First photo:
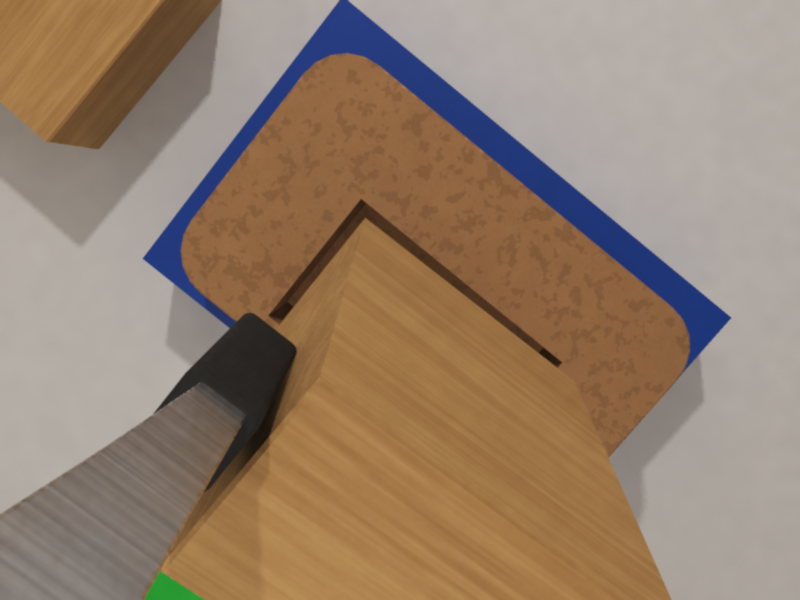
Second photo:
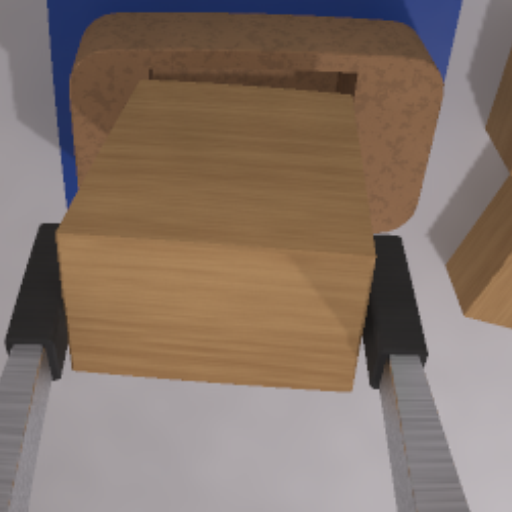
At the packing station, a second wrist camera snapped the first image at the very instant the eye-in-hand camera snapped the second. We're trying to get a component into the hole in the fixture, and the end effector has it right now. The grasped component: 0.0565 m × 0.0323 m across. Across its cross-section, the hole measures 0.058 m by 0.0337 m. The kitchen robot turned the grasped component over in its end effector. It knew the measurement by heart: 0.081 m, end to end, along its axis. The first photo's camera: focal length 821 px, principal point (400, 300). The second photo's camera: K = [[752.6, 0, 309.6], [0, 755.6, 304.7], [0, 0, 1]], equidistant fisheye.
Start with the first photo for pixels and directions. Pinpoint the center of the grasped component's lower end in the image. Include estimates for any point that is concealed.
(423, 356)
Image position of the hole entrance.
(414, 339)
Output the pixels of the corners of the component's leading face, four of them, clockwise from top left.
(366, 221), (569, 380), (475, 479), (275, 333)
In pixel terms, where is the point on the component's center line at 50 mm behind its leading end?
(425, 478)
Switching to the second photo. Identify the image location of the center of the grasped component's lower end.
(242, 139)
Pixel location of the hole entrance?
(250, 121)
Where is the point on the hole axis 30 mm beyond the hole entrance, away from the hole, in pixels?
(258, 182)
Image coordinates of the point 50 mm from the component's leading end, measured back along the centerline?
(225, 233)
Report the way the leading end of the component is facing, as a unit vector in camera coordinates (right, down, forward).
[0.00, -0.59, 0.80]
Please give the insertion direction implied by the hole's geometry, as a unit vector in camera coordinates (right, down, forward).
[-0.13, -0.70, 0.70]
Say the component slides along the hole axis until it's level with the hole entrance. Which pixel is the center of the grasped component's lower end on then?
(240, 120)
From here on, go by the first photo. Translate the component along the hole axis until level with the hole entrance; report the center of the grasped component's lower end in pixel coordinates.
(424, 348)
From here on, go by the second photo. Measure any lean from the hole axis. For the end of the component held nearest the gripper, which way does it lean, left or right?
left
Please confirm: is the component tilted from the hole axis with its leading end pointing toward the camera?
No
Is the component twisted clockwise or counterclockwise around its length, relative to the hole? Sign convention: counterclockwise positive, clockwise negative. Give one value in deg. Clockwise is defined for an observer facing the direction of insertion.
0
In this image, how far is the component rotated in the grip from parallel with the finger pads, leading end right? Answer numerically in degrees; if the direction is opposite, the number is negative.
4
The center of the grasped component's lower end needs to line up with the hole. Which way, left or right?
Right
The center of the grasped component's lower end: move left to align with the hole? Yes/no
No
